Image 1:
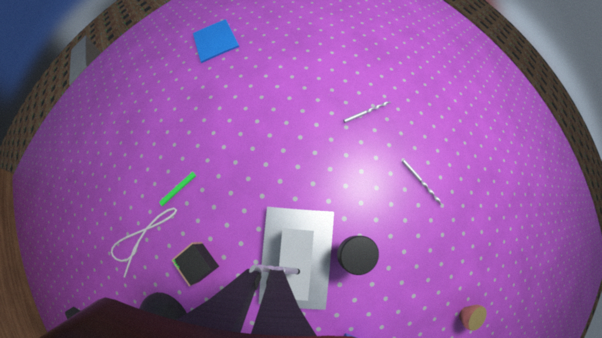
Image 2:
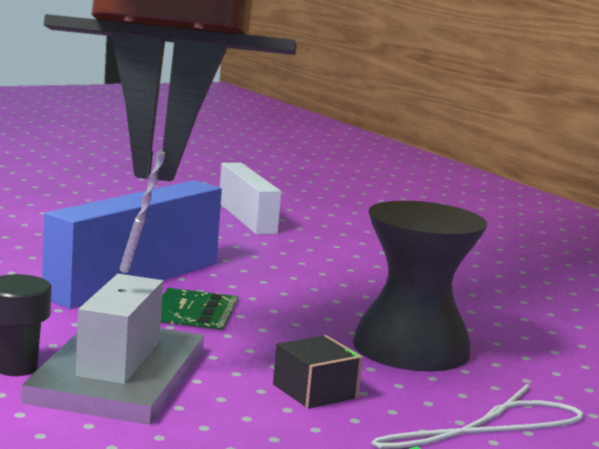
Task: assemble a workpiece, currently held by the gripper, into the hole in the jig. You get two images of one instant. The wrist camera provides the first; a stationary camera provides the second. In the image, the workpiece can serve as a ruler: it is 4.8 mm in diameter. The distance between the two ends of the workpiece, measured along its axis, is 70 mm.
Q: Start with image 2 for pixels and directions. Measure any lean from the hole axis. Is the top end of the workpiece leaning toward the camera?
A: Yes
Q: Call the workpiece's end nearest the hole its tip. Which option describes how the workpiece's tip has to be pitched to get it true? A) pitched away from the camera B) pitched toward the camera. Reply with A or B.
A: B
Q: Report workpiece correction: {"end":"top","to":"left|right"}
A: {"end":"top","to":"left"}
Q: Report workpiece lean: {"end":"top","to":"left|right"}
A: {"end":"top","to":"right"}
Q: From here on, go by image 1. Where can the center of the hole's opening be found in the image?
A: [296, 271]
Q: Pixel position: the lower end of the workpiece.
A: [295, 270]
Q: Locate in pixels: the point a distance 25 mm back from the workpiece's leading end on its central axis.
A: [284, 270]
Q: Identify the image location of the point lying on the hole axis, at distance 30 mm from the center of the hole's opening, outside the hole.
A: [296, 279]
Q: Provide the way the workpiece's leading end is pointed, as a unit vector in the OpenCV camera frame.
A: [0.26, 0.43, 0.86]
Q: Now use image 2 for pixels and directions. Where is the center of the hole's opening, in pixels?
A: [122, 290]
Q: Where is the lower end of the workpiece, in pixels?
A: [123, 270]
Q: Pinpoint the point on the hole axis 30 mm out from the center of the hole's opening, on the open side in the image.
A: [125, 235]
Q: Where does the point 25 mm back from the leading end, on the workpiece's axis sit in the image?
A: [136, 230]
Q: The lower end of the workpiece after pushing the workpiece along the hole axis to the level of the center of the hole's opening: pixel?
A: [122, 292]
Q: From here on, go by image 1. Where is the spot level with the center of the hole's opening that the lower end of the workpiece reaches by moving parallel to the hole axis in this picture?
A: [295, 268]
